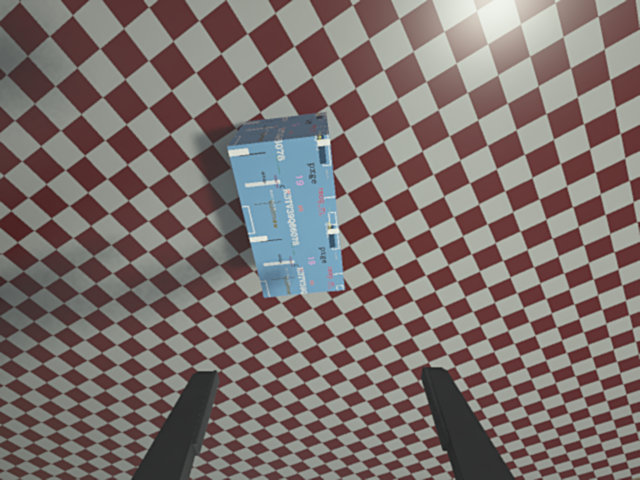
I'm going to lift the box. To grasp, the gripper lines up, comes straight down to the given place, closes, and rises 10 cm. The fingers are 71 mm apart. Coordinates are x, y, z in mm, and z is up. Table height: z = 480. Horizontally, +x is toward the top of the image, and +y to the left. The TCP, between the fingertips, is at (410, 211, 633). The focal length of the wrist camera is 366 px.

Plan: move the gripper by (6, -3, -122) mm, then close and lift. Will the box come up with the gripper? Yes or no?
No

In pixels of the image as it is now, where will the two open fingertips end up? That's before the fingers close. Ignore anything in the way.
(266, 208) and (378, 206)

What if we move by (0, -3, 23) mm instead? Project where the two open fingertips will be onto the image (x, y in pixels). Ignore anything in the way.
(210, 440) and (450, 436)

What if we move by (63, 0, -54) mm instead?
(226, 150) and (409, 148)

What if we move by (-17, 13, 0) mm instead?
(191, 407) and (381, 403)
